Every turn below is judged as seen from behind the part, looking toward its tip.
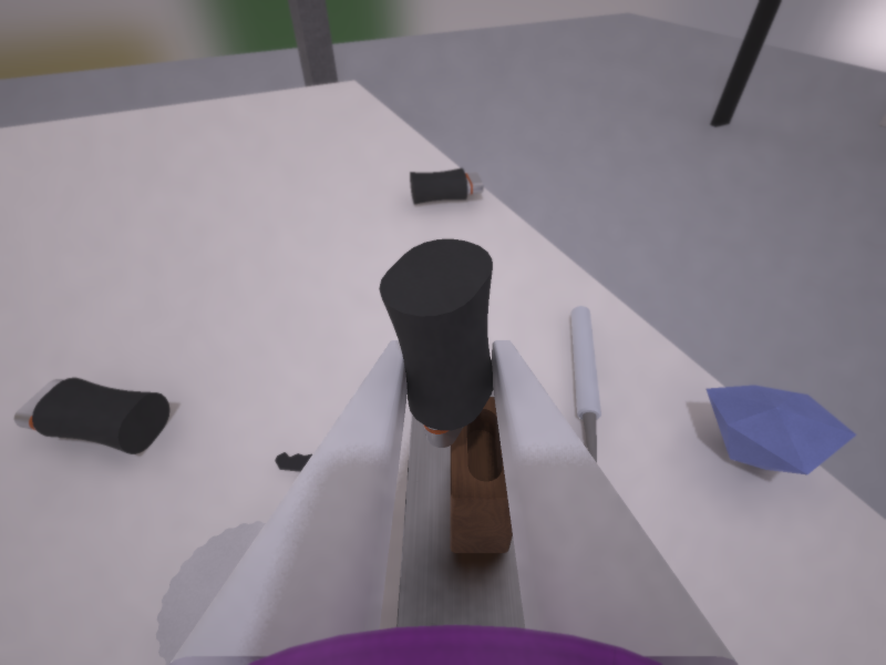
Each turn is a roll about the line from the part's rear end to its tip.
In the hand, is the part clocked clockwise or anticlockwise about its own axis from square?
clockwise
